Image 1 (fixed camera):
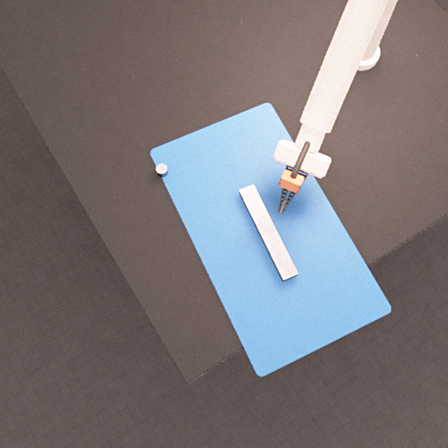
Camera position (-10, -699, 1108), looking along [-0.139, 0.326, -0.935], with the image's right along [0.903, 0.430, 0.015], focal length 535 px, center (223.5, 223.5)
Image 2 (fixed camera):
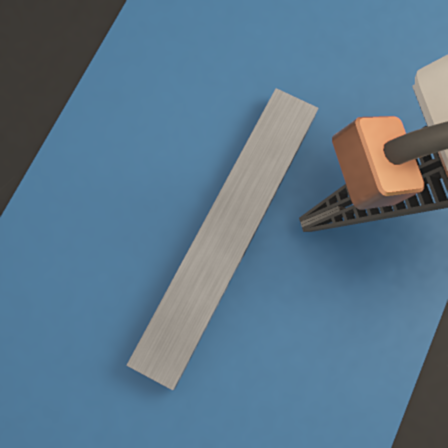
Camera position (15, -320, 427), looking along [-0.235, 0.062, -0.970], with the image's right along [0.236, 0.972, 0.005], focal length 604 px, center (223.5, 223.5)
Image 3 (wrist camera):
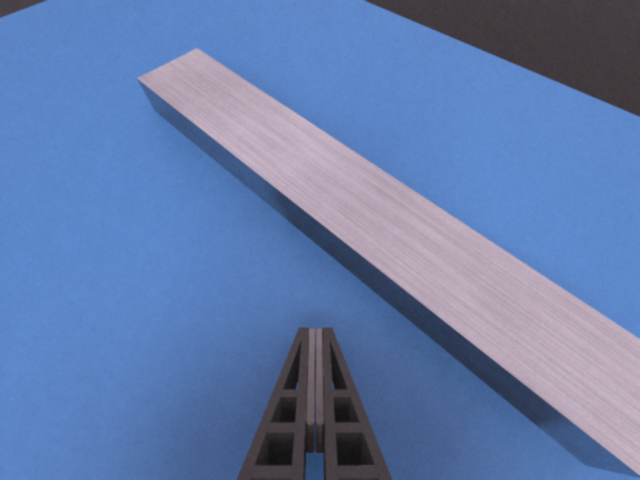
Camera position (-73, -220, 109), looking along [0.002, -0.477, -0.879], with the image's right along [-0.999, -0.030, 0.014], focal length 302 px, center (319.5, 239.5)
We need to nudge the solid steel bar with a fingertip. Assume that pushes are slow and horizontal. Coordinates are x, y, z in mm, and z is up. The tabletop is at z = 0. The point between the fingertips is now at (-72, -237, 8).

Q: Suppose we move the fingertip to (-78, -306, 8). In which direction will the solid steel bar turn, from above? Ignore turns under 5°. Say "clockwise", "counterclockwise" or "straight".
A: straight
